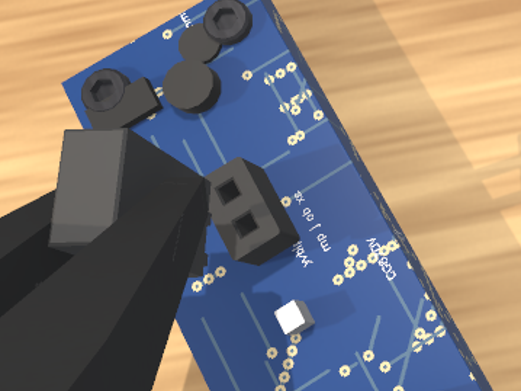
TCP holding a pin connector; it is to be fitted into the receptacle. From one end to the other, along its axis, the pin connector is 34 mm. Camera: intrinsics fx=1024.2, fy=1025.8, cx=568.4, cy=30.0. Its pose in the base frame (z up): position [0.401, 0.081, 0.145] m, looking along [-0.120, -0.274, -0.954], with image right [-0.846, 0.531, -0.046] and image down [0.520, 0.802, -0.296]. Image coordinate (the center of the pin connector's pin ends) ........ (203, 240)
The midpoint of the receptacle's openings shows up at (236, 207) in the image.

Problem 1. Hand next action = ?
Tilt the pin connector's rear end 3.7° toward the bottom of the picture and 2.6° to the far side, pivoting on its tip. Roll it 30.3° counterclockwise, as seen from its rear end. Shift the pin connector 5 mm toward the top of the picture and 1 mm to the near side. Then guide it straight in.

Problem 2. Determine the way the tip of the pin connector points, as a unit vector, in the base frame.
[0.08, 0.01, -1.00]

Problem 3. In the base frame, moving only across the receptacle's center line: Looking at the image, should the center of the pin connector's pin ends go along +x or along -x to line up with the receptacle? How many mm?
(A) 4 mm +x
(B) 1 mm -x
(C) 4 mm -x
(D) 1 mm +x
C

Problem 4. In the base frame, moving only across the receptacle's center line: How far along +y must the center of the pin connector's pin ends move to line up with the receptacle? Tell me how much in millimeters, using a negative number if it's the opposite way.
-3

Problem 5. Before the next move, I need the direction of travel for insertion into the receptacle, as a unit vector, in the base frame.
[0.00, 0.00, -1.00]
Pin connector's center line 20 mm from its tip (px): (144, 212)
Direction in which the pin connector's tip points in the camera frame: [-0.02, 0.34, 0.94]
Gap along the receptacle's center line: 4 mm
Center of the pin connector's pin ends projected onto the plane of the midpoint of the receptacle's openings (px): (215, 243)
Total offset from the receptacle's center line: 5 mm
